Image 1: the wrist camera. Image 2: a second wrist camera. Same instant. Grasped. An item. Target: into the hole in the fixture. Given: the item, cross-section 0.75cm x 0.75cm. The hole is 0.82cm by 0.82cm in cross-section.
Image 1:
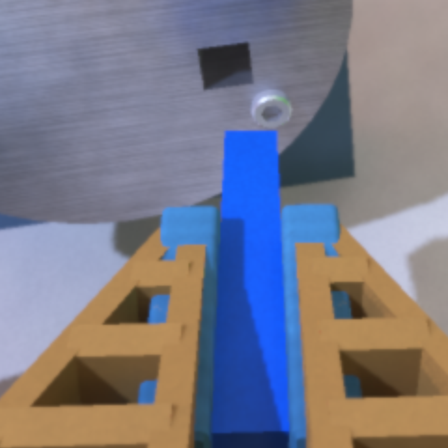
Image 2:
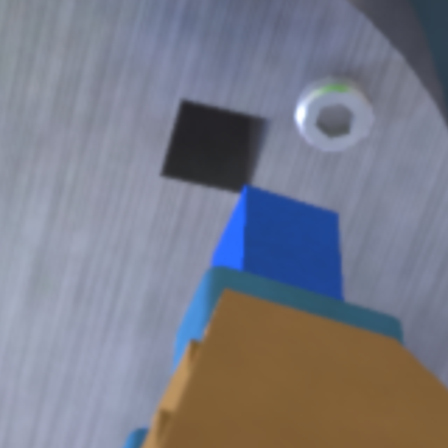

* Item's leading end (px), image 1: [250, 151]
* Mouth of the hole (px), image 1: [225, 66]
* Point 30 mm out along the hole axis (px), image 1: [236, 209]
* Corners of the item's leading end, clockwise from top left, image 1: [224, 131], [276, 130], [276, 170], [225, 171]
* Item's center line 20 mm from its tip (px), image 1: [250, 265]
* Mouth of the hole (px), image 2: [215, 148]
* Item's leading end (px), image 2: [274, 234]
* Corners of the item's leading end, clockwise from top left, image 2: [246, 183], [338, 212], [301, 283], [212, 256]
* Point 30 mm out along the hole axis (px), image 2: [201, 383]
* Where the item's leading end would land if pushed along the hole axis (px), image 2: [272, 136]
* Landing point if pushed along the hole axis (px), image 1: [244, 87]
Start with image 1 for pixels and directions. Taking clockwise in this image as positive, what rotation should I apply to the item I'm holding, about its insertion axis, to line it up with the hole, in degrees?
-6°
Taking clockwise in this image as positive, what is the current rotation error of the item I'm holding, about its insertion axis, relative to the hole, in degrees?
+6°
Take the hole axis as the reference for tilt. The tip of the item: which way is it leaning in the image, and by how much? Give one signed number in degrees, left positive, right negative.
-4°
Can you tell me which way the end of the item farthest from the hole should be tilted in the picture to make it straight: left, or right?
Right
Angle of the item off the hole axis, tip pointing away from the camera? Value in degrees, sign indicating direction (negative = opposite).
0
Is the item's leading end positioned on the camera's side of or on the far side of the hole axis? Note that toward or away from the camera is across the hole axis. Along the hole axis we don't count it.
Far side
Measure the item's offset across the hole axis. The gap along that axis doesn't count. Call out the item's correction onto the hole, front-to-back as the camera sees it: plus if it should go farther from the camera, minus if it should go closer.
-4.5 mm
